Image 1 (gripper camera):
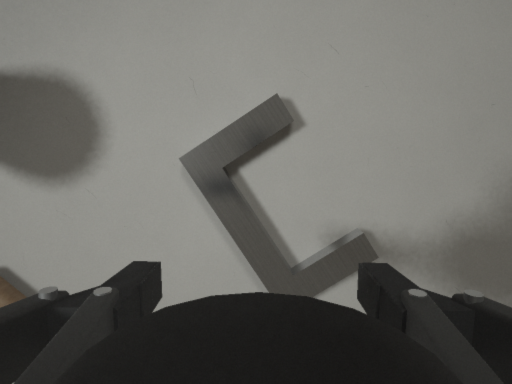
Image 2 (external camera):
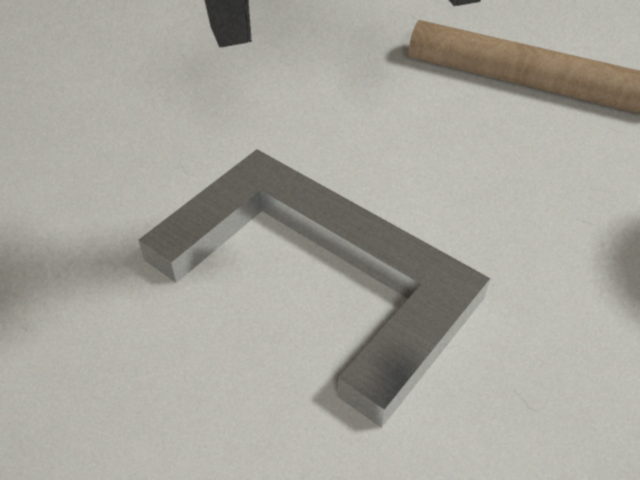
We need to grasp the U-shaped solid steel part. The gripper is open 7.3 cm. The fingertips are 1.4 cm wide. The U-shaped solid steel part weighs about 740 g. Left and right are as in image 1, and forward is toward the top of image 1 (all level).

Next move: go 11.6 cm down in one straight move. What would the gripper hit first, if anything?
Nothing
